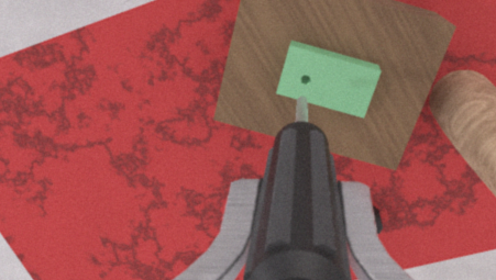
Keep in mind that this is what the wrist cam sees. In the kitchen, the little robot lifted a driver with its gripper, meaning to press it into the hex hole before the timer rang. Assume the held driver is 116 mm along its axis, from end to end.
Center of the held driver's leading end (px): (302, 100)
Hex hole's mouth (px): (305, 79)
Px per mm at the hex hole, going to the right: 1.9
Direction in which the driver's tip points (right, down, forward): [0.01, -0.24, 0.97]
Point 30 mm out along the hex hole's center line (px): (302, 103)
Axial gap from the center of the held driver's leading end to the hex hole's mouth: 24 mm
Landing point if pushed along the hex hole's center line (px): (304, 81)
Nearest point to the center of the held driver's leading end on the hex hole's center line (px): (303, 98)
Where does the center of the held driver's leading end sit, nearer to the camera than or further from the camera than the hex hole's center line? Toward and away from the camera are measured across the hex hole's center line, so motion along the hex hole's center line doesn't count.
Further
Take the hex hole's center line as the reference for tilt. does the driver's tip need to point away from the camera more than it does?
no
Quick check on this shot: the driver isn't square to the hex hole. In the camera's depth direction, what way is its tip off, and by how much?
Away from the camera, 5°
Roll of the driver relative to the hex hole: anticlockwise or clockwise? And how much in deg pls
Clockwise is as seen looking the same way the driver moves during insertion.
Can't tell exactly from this view: somewhere between 20 degrees clockwise and 10 degrees anticlockwise. A closer look or another angle would help.
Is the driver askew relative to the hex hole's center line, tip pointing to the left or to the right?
Left
